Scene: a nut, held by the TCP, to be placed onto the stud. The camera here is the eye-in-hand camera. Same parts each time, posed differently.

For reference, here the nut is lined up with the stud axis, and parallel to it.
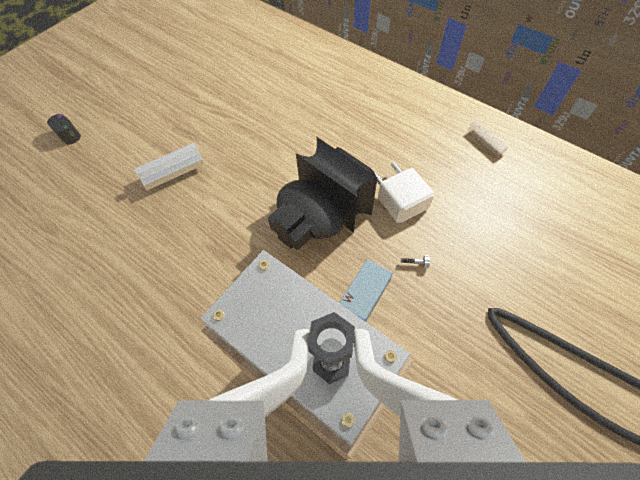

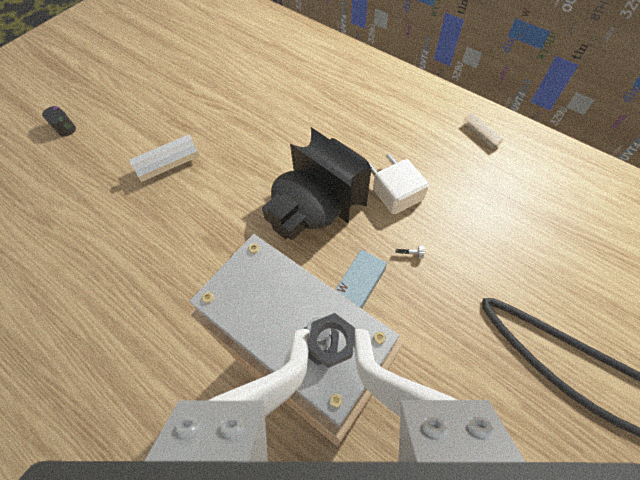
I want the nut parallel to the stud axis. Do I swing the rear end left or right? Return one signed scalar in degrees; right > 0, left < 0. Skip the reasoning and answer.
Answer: -2

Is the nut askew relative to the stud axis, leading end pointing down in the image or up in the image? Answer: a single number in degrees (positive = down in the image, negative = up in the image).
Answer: -2

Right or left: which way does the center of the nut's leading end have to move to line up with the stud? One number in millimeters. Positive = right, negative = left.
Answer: -4

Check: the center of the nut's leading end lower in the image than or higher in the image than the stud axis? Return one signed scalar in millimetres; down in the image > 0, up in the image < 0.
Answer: 6

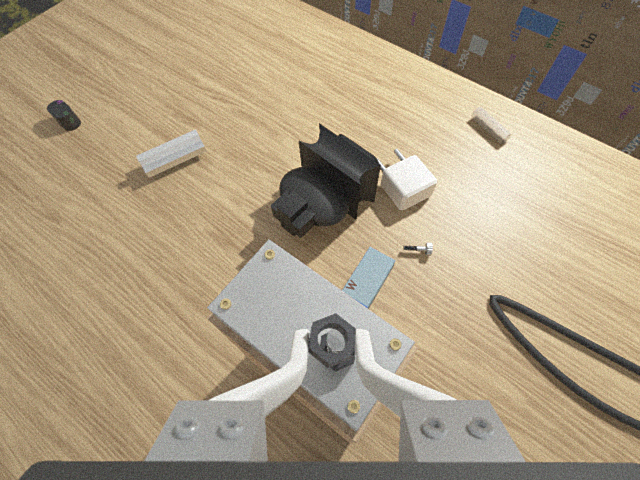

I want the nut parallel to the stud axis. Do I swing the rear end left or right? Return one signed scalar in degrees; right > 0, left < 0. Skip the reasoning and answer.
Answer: -7

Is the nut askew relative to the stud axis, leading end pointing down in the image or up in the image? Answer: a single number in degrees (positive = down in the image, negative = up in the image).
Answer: 0

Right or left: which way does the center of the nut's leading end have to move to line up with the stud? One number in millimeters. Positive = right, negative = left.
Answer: 3

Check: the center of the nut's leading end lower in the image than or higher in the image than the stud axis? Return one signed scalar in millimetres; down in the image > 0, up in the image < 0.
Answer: 3

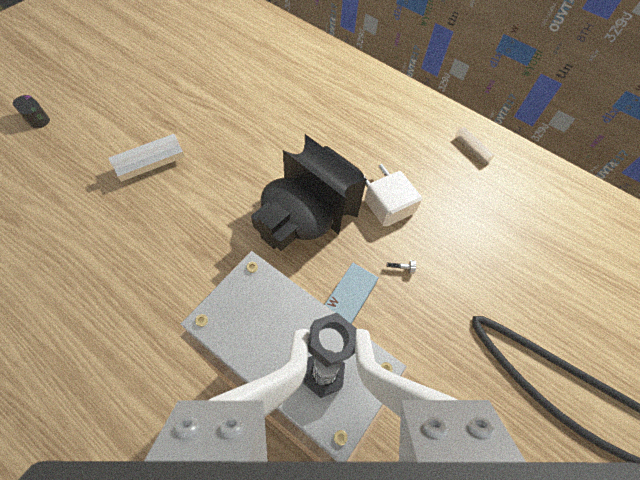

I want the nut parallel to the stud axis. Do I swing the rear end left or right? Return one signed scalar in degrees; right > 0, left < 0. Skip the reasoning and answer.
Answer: -8

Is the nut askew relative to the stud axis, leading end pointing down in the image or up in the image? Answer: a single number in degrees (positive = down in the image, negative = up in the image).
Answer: 0

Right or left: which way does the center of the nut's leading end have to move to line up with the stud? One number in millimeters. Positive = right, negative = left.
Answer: 0

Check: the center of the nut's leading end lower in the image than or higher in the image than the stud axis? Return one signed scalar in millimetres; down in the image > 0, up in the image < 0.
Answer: -6

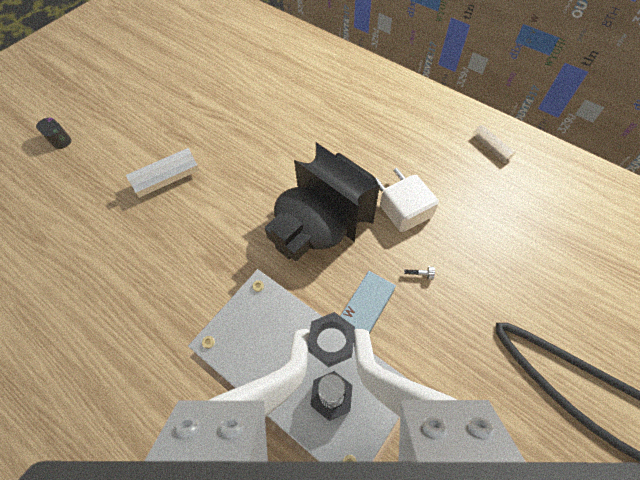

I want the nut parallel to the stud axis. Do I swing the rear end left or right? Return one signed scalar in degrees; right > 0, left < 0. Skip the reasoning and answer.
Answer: 0

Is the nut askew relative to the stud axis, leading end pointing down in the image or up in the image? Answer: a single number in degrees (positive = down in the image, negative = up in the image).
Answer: 0

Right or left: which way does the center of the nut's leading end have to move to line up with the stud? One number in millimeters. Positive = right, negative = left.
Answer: 0

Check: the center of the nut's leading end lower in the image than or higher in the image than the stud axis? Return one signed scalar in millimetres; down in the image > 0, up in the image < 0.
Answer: -13

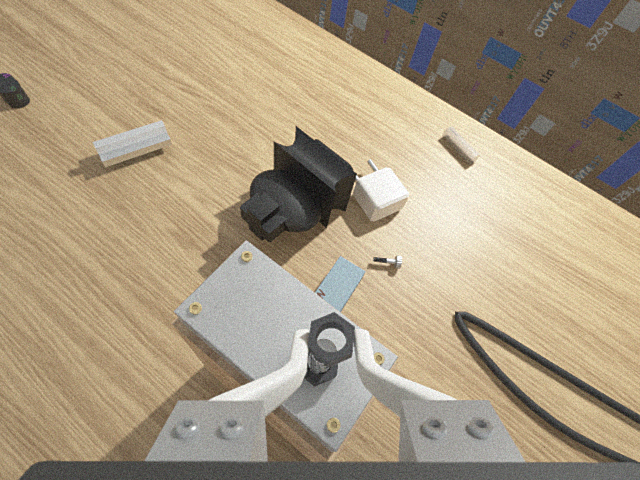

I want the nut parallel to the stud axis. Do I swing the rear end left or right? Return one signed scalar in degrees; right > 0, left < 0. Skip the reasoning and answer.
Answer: 8

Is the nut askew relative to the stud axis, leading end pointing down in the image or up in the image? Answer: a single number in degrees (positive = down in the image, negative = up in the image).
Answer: 1

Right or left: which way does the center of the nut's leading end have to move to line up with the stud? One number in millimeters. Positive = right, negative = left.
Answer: -2

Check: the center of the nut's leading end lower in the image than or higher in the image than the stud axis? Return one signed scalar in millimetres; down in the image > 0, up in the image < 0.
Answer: -2

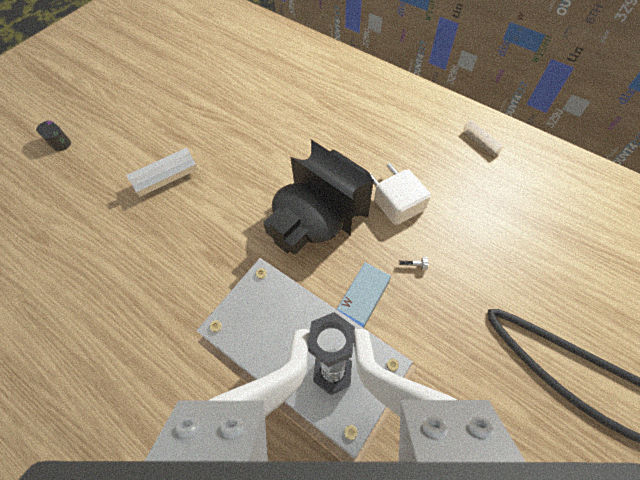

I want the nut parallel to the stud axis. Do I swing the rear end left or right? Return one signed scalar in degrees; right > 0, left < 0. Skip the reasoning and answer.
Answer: 0

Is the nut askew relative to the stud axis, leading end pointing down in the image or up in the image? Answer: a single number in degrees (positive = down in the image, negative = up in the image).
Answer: 0

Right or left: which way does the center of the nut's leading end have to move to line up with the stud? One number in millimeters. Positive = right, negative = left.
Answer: 0

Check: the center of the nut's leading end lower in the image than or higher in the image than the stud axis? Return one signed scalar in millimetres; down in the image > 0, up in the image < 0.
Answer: -4

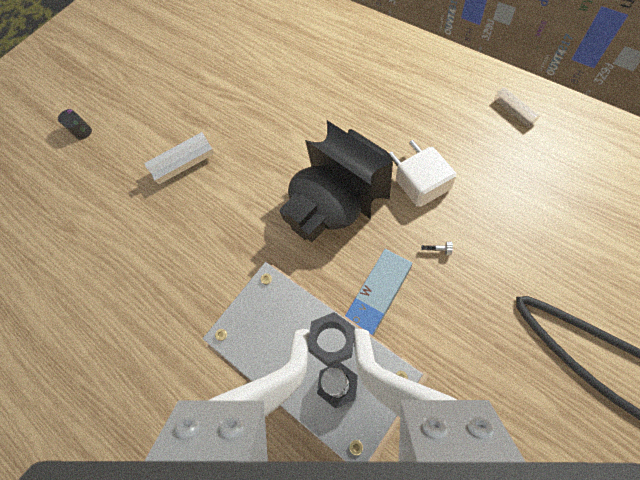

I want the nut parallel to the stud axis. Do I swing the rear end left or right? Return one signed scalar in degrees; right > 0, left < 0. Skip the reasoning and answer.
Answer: -5

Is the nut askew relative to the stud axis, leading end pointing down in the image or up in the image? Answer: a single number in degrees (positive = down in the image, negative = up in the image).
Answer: 5

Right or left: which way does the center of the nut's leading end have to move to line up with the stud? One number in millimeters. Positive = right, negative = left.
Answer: 0

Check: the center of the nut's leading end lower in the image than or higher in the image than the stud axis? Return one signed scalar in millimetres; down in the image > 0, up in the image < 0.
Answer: -11
